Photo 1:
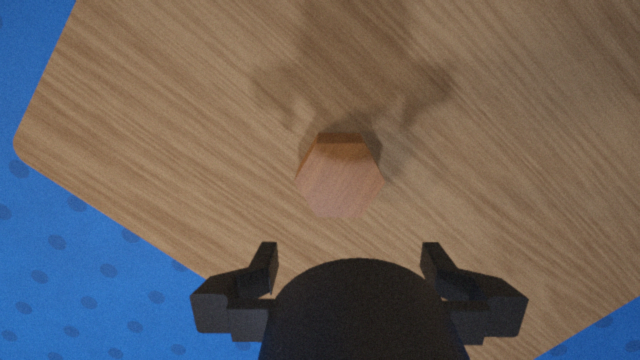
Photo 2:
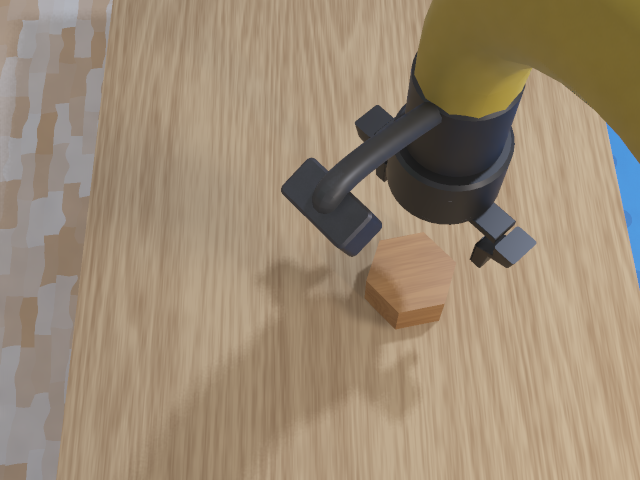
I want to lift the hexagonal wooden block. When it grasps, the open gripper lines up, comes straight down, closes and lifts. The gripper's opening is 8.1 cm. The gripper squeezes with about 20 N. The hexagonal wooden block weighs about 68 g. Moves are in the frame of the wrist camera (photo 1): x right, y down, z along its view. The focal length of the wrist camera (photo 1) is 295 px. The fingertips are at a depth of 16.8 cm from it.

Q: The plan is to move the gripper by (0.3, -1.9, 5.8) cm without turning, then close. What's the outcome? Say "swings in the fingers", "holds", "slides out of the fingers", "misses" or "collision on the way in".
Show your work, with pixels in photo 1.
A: Open fingertips: (293, 209) and (399, 209)
Their height above the table: 4.3 cm
Way in: clear.
Between the pads: nothing. They close 0.7 cm short of it.
Answer: misses

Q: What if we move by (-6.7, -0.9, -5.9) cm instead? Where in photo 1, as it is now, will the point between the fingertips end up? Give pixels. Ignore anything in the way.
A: (182, 269)

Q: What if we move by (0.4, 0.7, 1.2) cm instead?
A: (354, 260)
